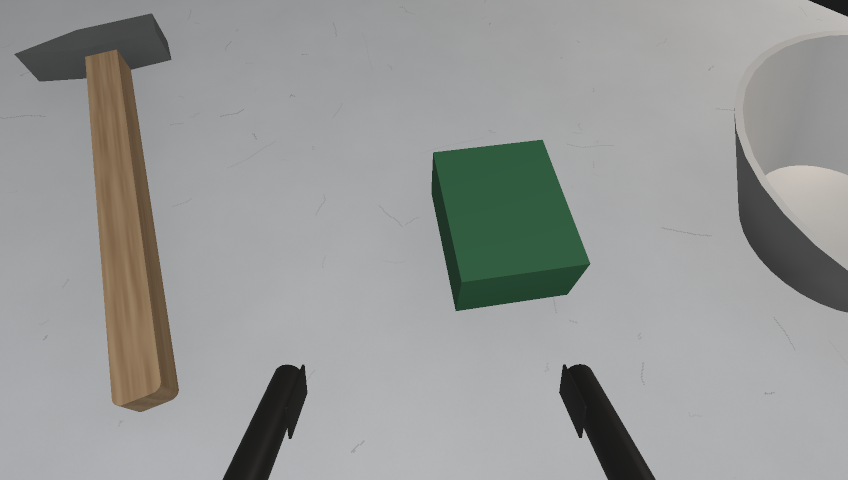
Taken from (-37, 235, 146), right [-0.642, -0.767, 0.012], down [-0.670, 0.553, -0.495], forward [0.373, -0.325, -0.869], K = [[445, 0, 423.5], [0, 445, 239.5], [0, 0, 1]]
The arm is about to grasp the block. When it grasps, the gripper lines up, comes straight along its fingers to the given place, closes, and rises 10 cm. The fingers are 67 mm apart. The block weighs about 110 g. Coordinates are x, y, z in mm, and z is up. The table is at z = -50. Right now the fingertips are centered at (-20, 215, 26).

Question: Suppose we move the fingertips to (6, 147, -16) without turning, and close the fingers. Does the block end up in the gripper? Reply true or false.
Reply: true

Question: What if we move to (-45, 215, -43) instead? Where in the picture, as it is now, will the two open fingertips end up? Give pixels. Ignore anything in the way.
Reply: (383, 473) and (560, 472)
